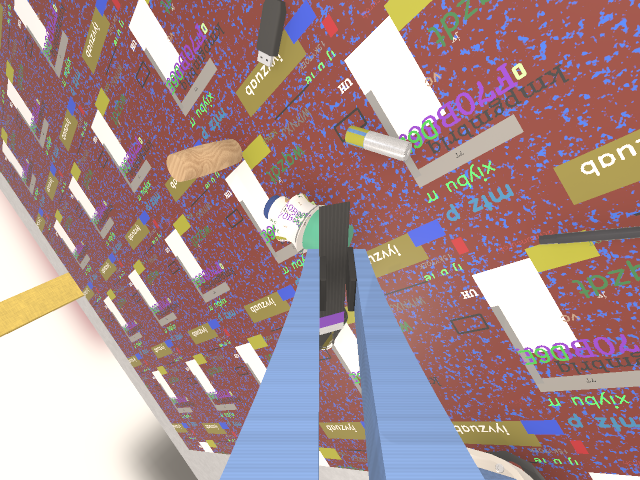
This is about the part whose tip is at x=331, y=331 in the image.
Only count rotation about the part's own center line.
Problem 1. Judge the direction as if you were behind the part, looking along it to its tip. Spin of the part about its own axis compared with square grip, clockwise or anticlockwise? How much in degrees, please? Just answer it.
20° anticlockwise

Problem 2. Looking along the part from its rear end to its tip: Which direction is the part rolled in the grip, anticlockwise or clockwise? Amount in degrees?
20° anticlockwise

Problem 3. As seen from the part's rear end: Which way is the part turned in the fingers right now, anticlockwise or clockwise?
Anticlockwise

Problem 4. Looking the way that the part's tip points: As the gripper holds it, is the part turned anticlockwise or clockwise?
Anticlockwise
